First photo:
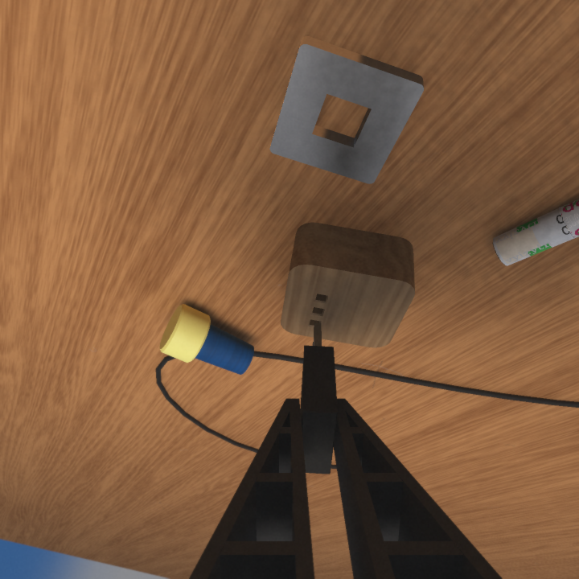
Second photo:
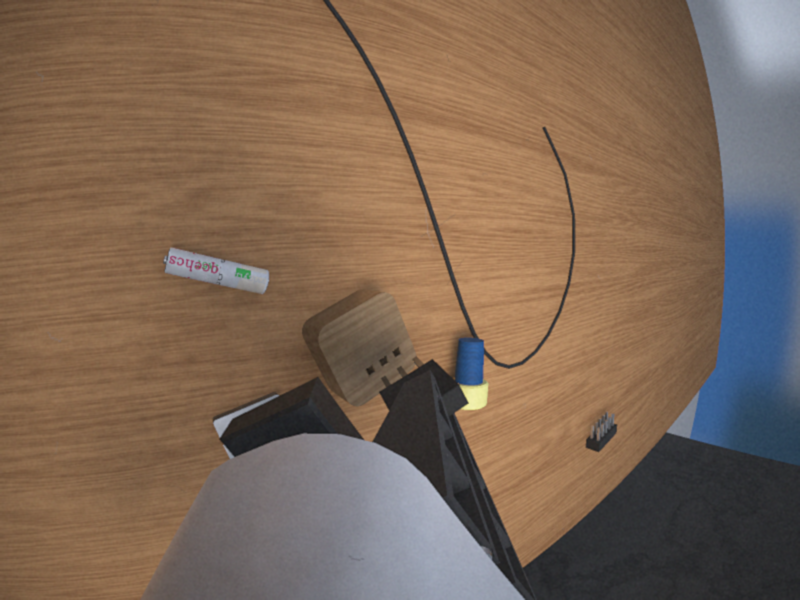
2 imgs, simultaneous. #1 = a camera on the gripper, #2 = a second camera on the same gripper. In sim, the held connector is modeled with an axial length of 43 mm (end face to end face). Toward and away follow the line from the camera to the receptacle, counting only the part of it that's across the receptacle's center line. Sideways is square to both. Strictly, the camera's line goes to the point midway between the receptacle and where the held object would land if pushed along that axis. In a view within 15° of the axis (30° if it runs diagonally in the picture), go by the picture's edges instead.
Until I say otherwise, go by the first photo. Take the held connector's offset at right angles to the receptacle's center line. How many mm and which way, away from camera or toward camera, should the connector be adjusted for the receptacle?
1 mm away from the camera.
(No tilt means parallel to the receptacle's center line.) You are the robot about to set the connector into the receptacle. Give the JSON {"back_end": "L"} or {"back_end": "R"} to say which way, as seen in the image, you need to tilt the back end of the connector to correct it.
{"back_end": "L"}
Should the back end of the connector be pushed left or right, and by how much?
Left, 4.6°
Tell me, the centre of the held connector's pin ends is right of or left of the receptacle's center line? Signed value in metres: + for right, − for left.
0.001
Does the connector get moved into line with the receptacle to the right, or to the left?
left
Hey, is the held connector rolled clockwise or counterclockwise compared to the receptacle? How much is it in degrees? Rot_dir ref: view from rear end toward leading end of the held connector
Counterclockwise, 6.2°
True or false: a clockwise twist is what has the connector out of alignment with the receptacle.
False
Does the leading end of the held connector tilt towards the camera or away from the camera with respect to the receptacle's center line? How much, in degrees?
Away, 18.7°
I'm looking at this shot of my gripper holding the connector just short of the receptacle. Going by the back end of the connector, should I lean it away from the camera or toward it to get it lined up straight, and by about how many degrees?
Away from the camera, 18.7°
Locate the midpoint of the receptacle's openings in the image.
(317, 311)
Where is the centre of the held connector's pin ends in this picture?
(316, 344)
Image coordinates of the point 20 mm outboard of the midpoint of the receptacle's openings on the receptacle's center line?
(312, 358)
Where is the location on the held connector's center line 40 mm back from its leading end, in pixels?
(317, 435)
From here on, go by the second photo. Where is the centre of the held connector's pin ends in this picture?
(399, 369)
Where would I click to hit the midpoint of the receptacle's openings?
(384, 361)
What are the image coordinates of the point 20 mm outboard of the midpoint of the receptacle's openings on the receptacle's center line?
(408, 372)
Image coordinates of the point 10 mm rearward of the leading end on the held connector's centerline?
(406, 377)
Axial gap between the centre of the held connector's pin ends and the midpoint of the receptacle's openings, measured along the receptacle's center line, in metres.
0.015 m
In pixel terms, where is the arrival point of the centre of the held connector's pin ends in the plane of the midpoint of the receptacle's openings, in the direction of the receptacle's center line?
(381, 361)
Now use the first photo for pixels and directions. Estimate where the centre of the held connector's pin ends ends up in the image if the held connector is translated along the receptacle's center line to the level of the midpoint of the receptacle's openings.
(320, 310)
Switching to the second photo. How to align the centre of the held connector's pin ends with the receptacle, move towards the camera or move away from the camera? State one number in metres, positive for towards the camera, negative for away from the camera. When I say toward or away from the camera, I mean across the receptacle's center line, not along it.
-0.001
